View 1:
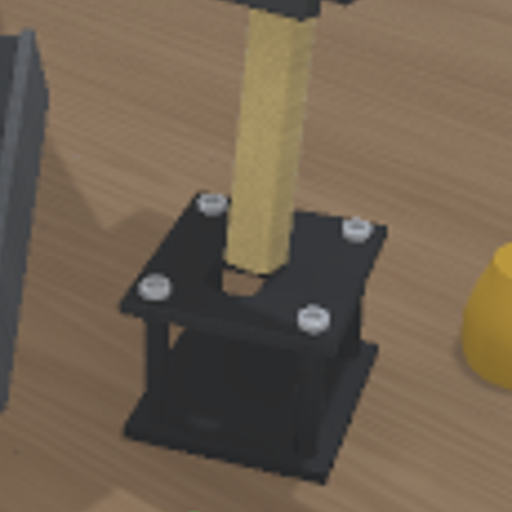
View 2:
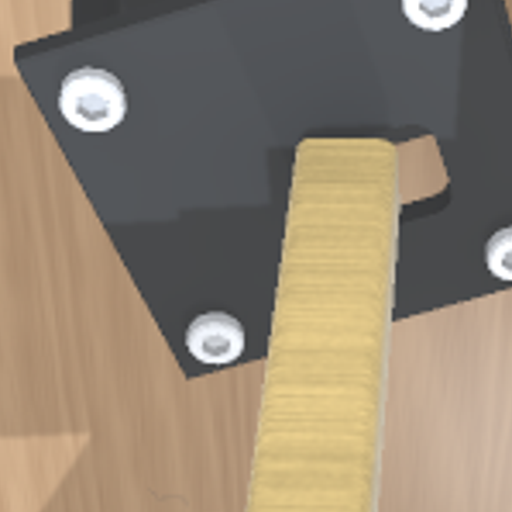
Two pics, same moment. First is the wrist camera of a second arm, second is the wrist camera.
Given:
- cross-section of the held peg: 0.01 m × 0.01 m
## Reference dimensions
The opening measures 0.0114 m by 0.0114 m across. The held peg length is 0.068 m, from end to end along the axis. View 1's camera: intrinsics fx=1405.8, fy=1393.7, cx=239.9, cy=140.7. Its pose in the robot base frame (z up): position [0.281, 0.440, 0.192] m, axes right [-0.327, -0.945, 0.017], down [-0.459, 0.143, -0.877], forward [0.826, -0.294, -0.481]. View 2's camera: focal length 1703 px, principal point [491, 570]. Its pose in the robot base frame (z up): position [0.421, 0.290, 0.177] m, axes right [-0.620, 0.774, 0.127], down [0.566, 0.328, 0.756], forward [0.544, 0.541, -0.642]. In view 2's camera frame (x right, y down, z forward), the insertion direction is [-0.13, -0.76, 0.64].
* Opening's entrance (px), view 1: [235, 276]
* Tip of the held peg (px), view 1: [256, 259]
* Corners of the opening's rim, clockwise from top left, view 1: [217, 256], [271, 267], [254, 297], [198, 286]
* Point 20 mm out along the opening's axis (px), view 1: [237, 190]
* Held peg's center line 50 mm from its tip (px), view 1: [282, 21]
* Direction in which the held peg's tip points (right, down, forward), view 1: [-0.09, 0.92, 0.37]
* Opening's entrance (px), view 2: [389, 179]
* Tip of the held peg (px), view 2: [348, 180]
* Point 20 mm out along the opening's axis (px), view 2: [408, 309]
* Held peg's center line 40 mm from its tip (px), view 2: [318, 472]
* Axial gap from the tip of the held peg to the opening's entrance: 0.0025 m
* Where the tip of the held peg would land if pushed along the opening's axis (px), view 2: [347, 165]
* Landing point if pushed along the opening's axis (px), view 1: [255, 270]

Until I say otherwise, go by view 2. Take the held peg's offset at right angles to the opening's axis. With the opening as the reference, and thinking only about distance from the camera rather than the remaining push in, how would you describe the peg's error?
Closer to the camera than the target

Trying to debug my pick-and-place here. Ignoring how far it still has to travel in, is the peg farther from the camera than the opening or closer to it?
Closer

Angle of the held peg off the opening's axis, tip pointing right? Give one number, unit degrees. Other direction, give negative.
7.9

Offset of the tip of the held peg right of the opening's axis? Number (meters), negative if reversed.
-0.0041

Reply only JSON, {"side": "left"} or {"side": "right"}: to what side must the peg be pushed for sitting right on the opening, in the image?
{"side": "right"}

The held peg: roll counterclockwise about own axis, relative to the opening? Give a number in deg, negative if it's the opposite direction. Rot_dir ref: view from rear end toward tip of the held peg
-15.1

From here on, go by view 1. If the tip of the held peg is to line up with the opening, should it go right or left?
Left

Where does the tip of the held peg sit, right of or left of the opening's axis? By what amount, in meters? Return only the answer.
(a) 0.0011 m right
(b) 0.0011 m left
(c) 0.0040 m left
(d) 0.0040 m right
d
